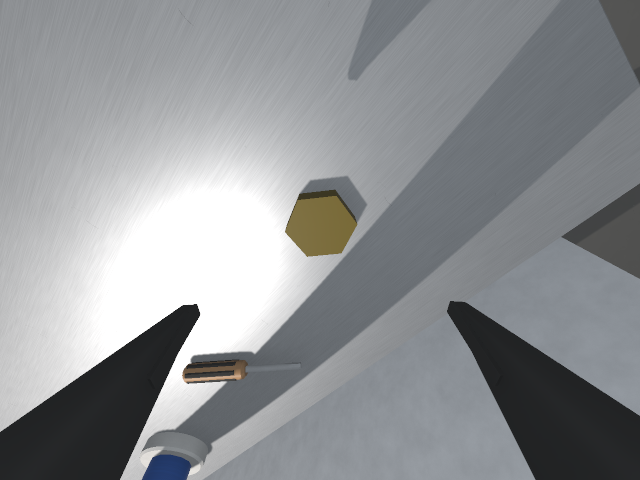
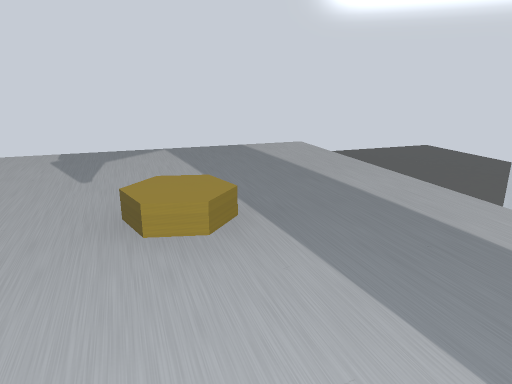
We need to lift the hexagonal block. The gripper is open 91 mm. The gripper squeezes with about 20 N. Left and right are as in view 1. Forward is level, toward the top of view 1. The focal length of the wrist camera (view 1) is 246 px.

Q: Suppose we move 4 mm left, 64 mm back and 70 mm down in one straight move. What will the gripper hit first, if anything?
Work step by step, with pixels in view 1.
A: Path of the gripper's tip: (323, 307) to (316, 305)
Height above the table: 114 mm to 44 mm
Nothing is in the way.
Answer: Nothing

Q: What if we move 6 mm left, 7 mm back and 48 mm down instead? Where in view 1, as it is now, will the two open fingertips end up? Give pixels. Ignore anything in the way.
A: (229, 257) and (394, 254)

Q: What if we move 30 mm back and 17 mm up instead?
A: (197, 404) and (449, 402)
